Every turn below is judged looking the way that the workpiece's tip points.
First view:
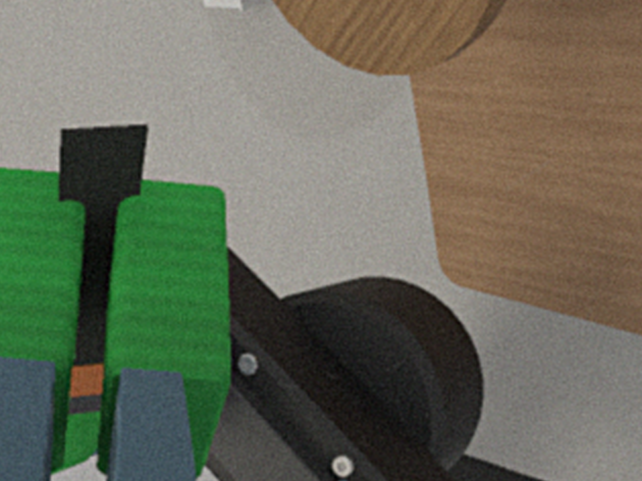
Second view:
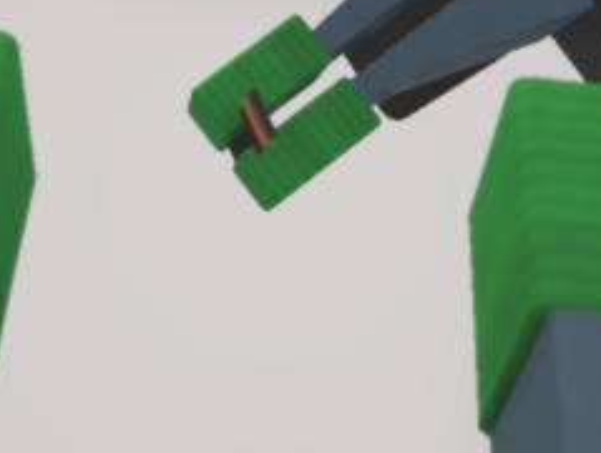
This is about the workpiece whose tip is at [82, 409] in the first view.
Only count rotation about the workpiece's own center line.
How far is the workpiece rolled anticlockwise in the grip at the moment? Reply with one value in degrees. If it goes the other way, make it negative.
13
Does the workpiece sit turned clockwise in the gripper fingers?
No
